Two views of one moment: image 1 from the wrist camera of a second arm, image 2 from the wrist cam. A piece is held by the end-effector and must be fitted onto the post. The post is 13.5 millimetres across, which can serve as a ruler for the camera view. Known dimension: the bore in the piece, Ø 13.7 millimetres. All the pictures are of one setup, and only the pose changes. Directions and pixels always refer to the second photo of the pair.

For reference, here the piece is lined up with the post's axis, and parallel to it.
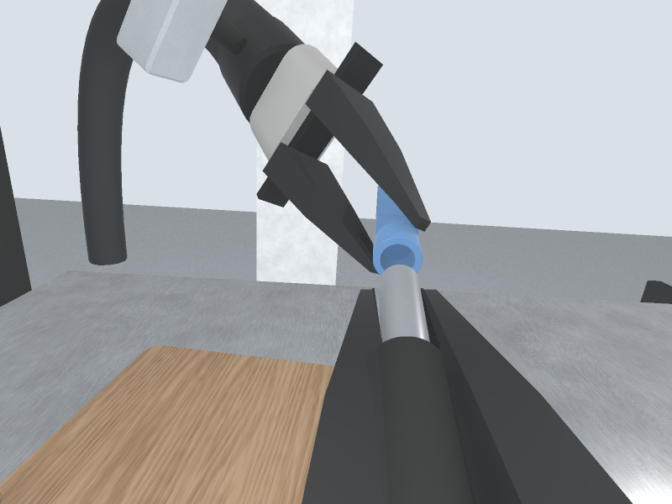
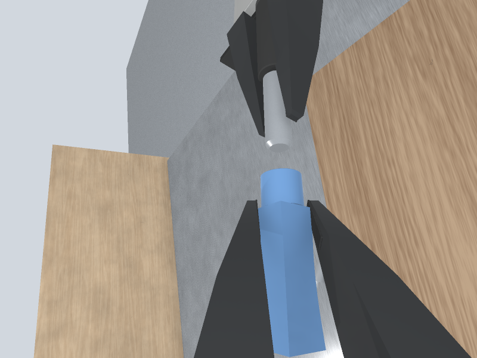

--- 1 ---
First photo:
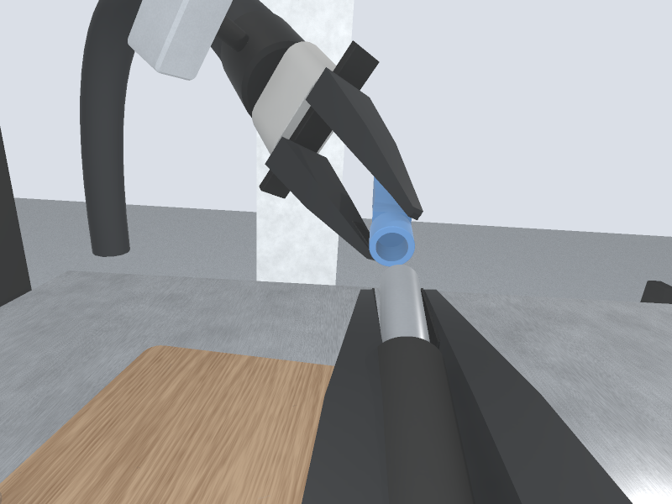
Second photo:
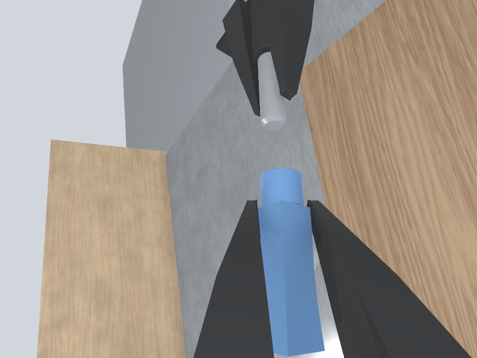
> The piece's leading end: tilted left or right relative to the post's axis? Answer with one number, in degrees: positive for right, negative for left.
1
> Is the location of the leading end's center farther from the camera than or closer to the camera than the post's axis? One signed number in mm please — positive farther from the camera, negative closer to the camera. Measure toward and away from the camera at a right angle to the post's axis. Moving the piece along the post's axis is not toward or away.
-1
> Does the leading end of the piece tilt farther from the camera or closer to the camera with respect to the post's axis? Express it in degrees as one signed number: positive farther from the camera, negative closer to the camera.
2
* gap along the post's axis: 28 mm

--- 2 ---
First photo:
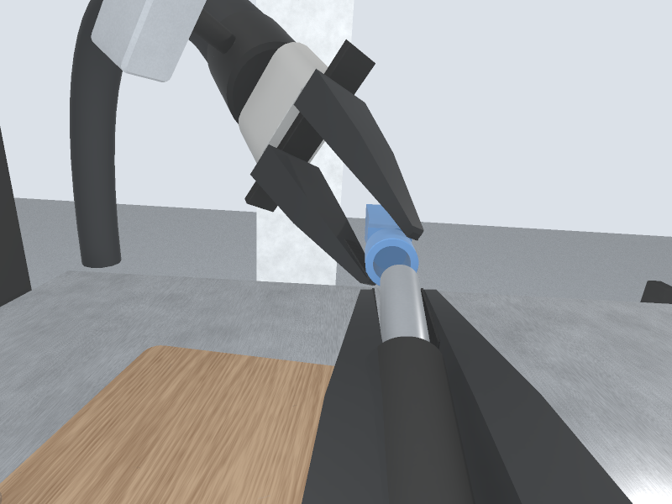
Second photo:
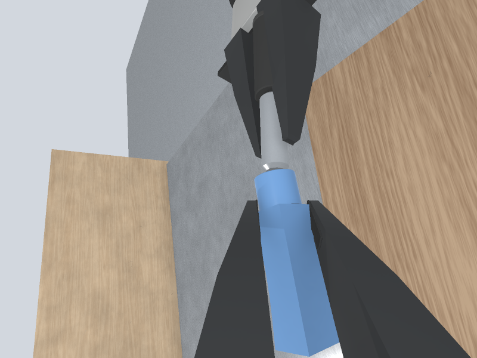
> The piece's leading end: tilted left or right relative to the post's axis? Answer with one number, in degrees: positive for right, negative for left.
-8
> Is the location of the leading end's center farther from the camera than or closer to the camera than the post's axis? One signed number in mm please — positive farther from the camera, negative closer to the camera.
-4
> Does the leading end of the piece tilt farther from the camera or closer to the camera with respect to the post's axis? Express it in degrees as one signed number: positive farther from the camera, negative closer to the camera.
-4
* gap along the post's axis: 4 mm
